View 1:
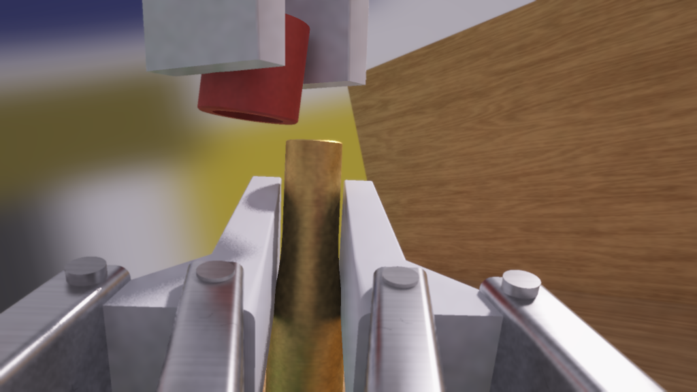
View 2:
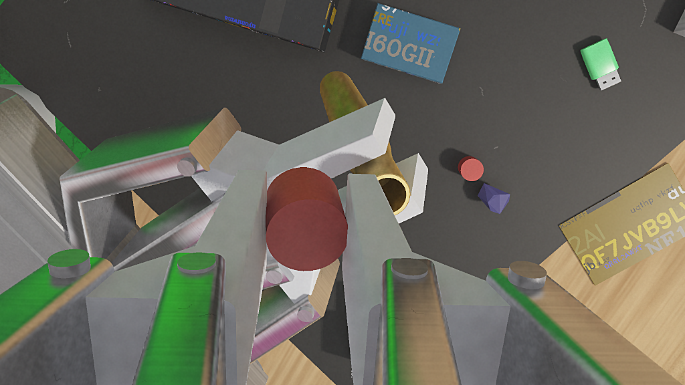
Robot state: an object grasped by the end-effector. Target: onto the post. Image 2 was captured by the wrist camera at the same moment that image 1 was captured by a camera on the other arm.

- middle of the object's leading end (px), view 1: [248, 116]
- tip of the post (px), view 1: [314, 141]
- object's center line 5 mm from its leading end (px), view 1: [252, 85]
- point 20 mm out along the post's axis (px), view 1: [318, 34]
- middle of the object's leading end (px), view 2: [302, 200]
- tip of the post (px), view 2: [387, 196]
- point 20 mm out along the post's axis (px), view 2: [405, 235]
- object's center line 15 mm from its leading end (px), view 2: [307, 236]
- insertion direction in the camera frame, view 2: [-0.10, -0.37, 0.93]
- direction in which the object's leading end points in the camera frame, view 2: [-0.14, -0.44, 0.89]
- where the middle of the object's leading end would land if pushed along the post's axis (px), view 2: [301, 196]
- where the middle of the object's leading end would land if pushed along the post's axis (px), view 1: [247, 131]
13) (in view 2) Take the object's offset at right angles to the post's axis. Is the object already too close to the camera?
Yes
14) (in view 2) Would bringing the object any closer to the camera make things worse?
Yes
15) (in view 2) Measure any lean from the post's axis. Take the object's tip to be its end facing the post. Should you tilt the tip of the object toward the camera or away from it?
away
